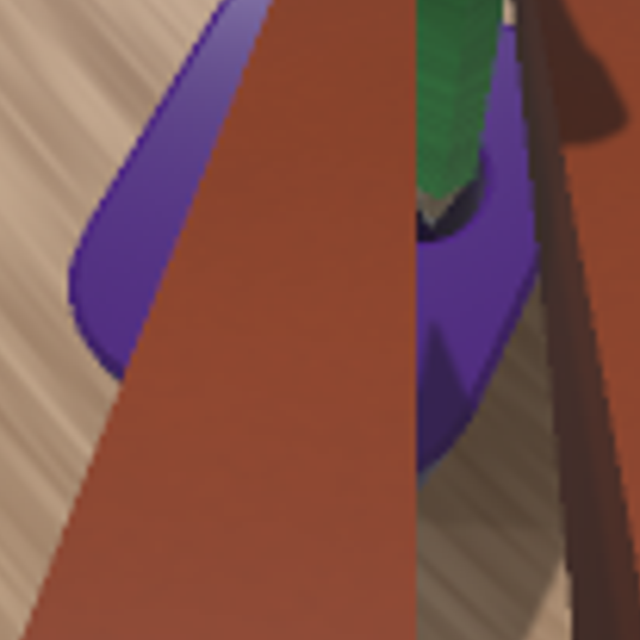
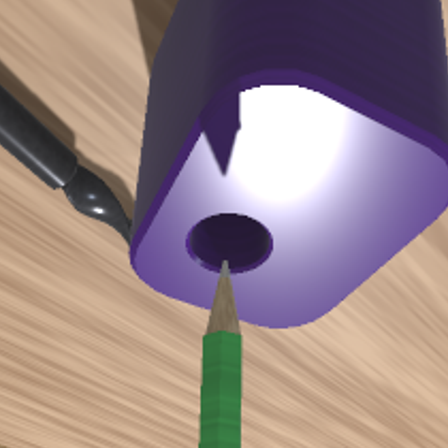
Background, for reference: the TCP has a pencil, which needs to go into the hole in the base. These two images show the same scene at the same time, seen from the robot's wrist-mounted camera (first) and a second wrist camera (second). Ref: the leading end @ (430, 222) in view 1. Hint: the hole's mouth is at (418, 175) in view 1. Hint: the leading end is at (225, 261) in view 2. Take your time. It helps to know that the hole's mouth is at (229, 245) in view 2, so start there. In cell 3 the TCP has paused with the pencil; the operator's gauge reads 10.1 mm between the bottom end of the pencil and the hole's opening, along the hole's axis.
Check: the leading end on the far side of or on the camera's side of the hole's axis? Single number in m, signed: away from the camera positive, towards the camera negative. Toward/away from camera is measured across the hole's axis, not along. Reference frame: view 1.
-0.0077

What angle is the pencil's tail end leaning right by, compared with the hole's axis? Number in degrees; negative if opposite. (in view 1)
-2.6

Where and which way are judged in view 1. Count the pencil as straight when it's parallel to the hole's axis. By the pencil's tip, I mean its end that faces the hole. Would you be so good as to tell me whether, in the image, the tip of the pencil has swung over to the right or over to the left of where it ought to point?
It has swung 2.6° over to the right.

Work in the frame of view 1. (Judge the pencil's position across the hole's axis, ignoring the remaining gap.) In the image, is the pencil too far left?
No

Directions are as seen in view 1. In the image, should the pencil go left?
Yes

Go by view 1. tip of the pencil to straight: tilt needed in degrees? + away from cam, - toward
+5.7°

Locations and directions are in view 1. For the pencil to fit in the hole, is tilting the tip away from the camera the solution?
Yes
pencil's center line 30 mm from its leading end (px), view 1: (447, 80)
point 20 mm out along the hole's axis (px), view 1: (431, 111)
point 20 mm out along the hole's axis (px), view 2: (224, 340)
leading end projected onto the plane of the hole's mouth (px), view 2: (227, 212)
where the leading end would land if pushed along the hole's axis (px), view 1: (424, 248)

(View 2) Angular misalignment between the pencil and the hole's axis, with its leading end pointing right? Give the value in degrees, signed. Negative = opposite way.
-1.3

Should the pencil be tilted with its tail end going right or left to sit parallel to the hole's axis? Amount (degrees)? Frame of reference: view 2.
left, 1.3 degrees
